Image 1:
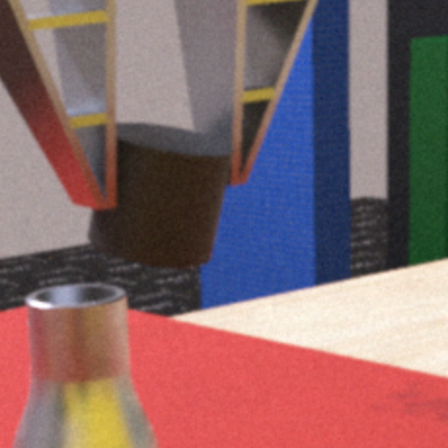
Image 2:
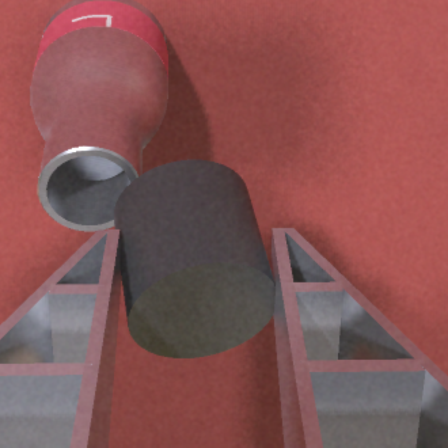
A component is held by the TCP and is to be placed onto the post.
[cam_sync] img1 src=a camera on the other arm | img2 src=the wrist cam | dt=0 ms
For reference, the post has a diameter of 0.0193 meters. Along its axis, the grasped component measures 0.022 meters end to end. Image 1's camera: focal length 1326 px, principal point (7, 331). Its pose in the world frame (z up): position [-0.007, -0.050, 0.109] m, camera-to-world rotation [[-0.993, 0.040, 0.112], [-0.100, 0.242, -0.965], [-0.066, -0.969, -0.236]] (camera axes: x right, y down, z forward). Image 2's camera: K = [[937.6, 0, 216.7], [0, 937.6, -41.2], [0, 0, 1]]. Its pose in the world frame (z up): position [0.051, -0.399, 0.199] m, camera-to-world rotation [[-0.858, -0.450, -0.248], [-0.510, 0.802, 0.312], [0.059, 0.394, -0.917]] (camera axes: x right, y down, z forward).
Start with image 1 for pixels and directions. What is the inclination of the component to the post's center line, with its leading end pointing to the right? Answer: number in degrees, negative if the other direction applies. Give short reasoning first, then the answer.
Leading end at (148, 247)
20 mm back along its center line: (167, 148)
If it were straight, that would be at (144, 145)
The difference has a component of 22.6 px to the right
At about 5.25 px/mm, that's 22.6 / 5.25 = 4.3 mm
Its rear end leans asin(4.3 / 20) = 12° that way, so its leading end points to the left
Answer: -12

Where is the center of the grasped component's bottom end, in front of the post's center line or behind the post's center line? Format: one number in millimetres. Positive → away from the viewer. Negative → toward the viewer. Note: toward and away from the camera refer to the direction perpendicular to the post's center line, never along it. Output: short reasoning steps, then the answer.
Image 1: leading end at (148, 247), post at (76, 294)
Image 2: leading end at (181, 207), post at (89, 191)
Let g be the gap along the axis, d the offset away from image 1's camera, and s the offset to the right in image 1
s ≈ 14.5 mm
In image 1 it looks 8.4 mm out along the axis: 0.98 g + 0.21 d - 0.01 s = 8.4
In image 2 it looks 1.5 mm out along the axis: 0.6 g - 0.74 d + 0.28 s = 1.5
Solving: g = 6.8 mm, d = 9.0 mm
Answer: 9.0

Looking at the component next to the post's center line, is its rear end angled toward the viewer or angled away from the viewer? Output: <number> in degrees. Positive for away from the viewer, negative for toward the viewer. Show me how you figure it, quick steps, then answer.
If it were straight, the component would be seen about 80° from end-on
It's seen about 74° from end-on
Its rear end leans 80 - 74 = 6° toward the viewer, so its leading end points away from the viewer
Answer: -6
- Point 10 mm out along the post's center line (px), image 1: (73, 243)
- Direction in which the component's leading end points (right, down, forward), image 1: [-0.14, 0.93, 0.35]
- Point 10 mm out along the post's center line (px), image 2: (85, 226)
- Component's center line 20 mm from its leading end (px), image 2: (201, 302)
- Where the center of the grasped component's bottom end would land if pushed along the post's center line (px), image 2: (180, 184)
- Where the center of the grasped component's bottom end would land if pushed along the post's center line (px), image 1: (150, 281)
